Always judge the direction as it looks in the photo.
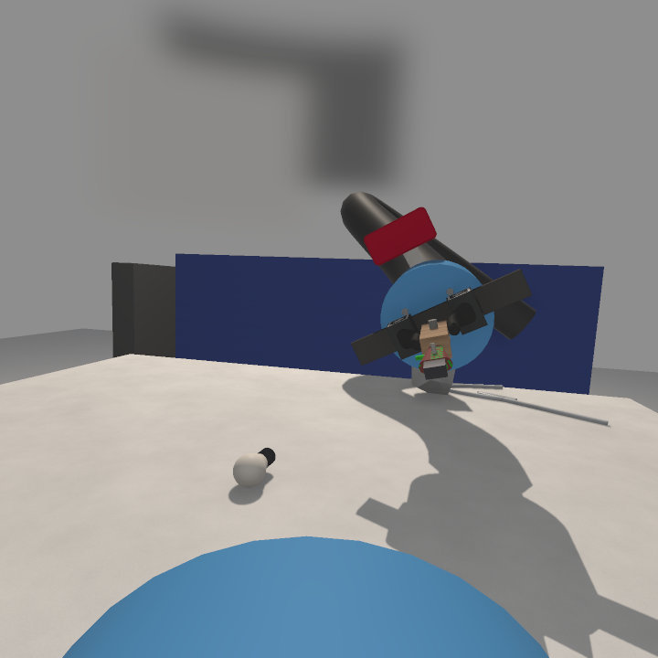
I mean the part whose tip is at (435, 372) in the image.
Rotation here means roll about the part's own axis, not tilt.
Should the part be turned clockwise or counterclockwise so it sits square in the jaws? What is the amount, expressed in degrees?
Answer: 13° counterclockwise
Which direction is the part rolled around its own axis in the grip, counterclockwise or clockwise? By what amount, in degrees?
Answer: 13° clockwise
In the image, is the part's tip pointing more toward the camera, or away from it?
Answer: toward
